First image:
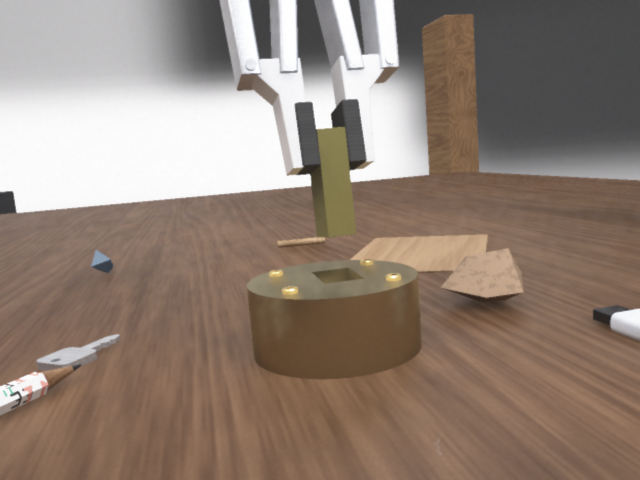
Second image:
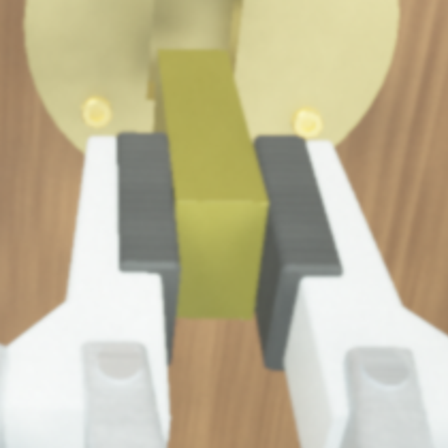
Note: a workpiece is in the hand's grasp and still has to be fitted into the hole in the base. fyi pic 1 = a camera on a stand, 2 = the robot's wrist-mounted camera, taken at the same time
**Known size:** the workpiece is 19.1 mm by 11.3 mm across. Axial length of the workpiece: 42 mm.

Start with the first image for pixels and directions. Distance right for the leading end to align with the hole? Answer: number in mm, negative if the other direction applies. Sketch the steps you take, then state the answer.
Leading end at [336, 235], hole at [337, 275]
Gap along the axis ≈ 15.1 mm
Pushed straight in, it lands at [338, 272]
Its miss has a component of 2.1 px right
Scale that way ≈ 2.48 px/mm
Offset = 2.1 / 2.48 = 0.8 mm
So: -0.8
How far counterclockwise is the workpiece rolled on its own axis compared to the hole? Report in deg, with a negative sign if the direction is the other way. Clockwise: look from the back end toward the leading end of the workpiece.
2
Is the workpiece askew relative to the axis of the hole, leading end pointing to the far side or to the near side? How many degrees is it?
Near side, 7 degrees
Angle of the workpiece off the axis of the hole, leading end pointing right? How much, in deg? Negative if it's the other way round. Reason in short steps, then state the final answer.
Leading end at [336, 235]
30 mm back along its center line: [328, 161]
If it were straight, that would be at [330, 161]
The difference has a component of 2.5 px left
At about 2.51 px/mm, that's 2.5 / 2.51 = 1.0 mm
Its back end leans asin(1.0 / 30) = 2° that way, so its leading end points right
So: 2
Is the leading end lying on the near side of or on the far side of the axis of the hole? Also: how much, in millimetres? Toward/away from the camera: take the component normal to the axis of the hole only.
Far side, 5.4 mm
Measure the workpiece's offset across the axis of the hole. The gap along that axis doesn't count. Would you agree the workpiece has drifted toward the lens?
No
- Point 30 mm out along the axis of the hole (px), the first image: [331, 200]
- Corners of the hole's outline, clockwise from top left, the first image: [311, 272], [348, 267], [364, 278], [324, 283]
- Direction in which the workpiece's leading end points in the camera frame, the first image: [0.11, 0.99, 0.04]
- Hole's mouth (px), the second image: [194, 42]
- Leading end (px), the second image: [188, 99]
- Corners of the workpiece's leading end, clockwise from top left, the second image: [157, 48], [226, 49], [217, 148], [151, 147]
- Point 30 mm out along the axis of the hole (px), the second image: [213, 108]
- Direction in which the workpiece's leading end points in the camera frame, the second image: [0.01, -0.48, 0.88]
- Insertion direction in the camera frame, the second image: [0.01, -0.37, 0.93]
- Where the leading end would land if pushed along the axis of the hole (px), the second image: [180, 67]
